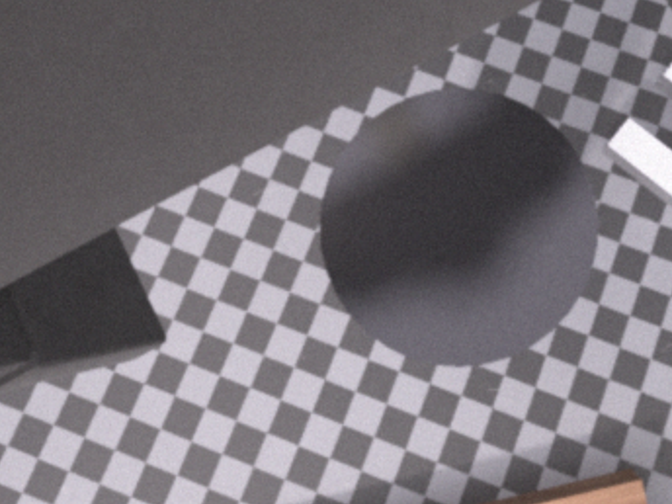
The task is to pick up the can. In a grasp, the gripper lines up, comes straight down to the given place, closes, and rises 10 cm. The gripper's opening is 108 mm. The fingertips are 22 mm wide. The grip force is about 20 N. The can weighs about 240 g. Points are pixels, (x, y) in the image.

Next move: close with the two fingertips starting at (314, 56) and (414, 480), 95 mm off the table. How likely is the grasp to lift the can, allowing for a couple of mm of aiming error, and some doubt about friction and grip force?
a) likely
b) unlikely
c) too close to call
c
